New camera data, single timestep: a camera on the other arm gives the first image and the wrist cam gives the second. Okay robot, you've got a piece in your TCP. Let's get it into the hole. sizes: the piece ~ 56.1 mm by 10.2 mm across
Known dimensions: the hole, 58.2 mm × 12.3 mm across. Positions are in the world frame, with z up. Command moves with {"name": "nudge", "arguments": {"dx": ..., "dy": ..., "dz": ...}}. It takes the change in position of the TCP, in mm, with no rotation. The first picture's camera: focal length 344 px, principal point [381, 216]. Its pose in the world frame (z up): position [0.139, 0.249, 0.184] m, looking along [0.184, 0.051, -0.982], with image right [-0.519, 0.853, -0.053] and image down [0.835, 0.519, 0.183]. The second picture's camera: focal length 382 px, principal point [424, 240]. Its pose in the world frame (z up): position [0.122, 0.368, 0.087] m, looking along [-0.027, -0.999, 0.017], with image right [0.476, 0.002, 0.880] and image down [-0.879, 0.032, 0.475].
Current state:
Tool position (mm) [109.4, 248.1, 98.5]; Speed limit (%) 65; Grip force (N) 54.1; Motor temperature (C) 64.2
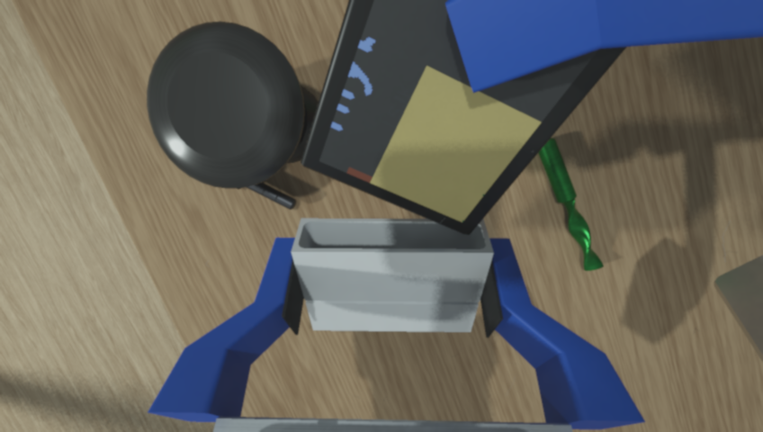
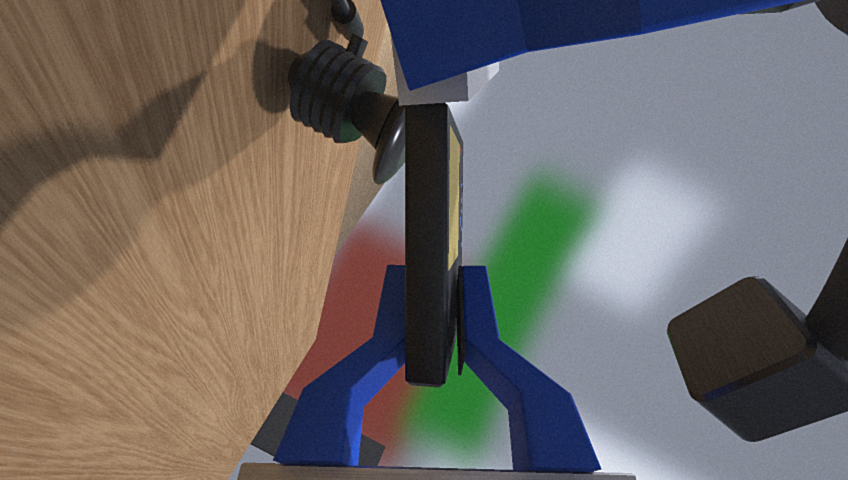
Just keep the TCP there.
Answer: {"name": "nudge", "arguments": {"dx": 0.0, "dy": 0.0, "dz": 0.0}}
